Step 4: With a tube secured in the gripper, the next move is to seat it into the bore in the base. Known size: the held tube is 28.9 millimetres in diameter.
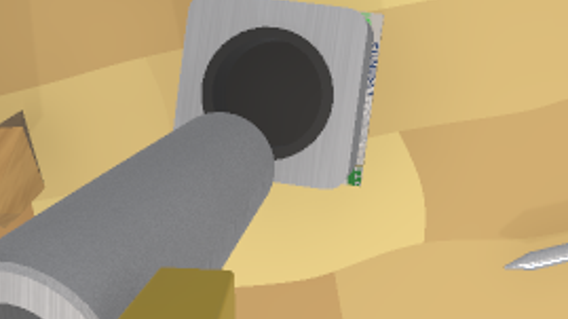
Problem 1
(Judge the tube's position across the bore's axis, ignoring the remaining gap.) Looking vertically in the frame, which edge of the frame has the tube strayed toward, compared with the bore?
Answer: The bottom edge
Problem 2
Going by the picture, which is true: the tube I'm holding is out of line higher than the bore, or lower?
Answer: lower
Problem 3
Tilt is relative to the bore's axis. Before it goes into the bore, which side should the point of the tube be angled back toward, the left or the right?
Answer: It should be angled back toward the right.
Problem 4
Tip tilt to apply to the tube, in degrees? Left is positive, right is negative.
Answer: -2°
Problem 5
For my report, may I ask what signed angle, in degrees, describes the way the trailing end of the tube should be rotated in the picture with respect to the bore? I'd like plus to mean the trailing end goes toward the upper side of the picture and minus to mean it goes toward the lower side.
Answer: +5°
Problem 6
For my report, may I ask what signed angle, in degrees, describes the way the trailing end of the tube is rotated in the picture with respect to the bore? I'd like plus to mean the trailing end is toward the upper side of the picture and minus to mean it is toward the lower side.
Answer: -5°
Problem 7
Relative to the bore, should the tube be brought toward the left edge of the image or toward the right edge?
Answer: It should be brought toward the right edge.
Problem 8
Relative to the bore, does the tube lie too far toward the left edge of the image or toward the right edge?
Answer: It lies too far toward the left edge.
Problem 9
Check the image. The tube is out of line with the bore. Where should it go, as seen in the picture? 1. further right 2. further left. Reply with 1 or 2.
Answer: 1
